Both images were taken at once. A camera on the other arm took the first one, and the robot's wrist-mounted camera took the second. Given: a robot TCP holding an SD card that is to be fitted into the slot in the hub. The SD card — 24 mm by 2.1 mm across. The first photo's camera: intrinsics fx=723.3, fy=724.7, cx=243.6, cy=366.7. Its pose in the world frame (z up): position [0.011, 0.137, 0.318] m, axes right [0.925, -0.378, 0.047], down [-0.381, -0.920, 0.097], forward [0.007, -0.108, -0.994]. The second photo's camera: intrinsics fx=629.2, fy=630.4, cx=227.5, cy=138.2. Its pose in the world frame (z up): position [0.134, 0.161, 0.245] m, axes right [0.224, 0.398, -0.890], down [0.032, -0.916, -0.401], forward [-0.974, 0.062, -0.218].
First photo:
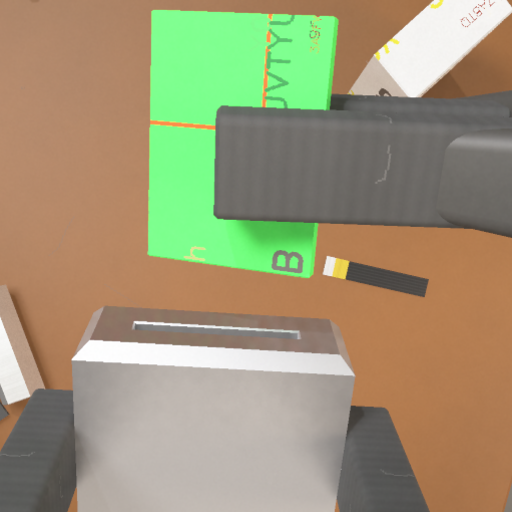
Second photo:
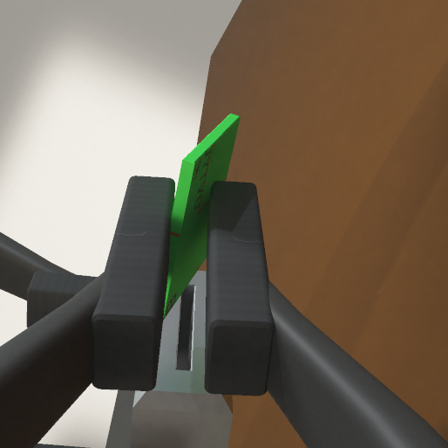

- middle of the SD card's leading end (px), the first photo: x=228, y=265
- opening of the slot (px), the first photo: x=216, y=330
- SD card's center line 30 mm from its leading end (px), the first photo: x=241, y=31
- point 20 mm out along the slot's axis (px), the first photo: x=224, y=196
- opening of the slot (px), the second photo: x=186, y=323
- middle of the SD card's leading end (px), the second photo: x=182, y=283
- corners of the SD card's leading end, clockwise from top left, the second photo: x=199, y=251, x=208, y=254, x=162, y=322, x=151, y=318
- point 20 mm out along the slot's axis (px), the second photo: x=195, y=240
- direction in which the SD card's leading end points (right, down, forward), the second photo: [-0.20, 0.89, 0.41]
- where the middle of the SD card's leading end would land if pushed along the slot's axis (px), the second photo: x=178, y=326
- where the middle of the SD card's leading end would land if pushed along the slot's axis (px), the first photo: x=224, y=334
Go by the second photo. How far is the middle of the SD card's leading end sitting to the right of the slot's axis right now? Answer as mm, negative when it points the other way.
-1.5
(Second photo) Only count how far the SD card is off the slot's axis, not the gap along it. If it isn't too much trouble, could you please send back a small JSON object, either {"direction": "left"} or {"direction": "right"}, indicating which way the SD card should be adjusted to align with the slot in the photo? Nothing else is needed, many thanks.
{"direction": "right"}
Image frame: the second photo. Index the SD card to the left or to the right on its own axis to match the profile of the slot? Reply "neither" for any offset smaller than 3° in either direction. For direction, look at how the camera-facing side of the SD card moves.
right
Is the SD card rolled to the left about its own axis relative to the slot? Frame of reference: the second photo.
yes
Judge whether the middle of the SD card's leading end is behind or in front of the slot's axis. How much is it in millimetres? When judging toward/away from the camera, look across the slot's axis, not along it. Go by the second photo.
in front, 1.1 mm
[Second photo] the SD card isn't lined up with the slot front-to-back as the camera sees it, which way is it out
forward, toward the camera
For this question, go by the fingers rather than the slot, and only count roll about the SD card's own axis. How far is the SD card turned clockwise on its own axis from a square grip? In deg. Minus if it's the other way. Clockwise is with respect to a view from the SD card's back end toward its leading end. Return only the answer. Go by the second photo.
20
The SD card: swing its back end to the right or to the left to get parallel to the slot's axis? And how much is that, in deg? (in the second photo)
left, 5°
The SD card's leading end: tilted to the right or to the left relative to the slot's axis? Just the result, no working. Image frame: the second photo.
left
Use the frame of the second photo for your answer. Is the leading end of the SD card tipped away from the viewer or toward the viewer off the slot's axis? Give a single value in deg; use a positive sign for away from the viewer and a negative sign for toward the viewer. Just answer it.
0
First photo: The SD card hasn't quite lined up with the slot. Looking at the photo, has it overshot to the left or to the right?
It has overshot to the right.
